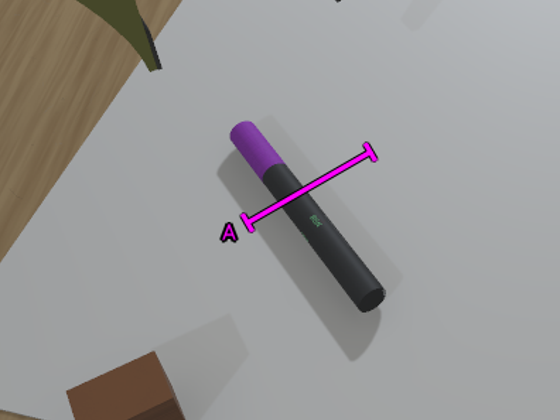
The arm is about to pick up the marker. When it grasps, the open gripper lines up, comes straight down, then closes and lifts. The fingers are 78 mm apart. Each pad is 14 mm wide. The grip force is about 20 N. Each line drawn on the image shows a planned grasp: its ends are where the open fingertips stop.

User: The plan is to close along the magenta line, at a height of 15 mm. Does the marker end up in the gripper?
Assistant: No
